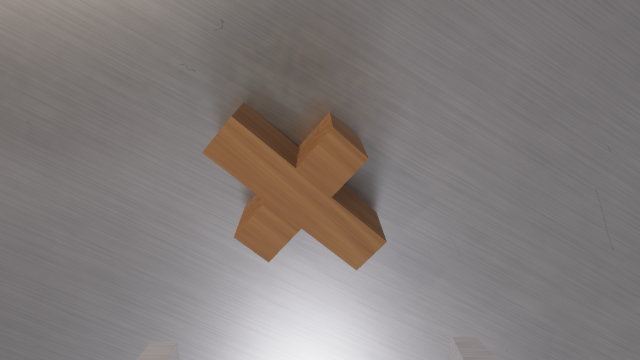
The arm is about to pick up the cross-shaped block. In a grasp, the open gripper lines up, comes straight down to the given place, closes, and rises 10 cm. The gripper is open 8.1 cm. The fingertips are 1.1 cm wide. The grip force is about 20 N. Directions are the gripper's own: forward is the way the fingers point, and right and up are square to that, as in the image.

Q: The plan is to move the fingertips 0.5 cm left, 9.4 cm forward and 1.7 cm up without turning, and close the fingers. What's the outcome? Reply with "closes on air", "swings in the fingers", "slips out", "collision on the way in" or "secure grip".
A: secure grip

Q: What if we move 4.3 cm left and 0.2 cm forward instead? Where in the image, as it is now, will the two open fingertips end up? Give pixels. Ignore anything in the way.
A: (38, 350) and (307, 345)

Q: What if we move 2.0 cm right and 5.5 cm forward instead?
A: (266, 254) and (455, 251)

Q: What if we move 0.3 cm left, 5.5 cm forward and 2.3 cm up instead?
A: (205, 204) and (404, 202)

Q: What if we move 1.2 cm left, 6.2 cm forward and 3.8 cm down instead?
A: (204, 317) and (374, 314)

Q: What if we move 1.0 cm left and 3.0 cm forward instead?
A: (177, 291) and (397, 287)
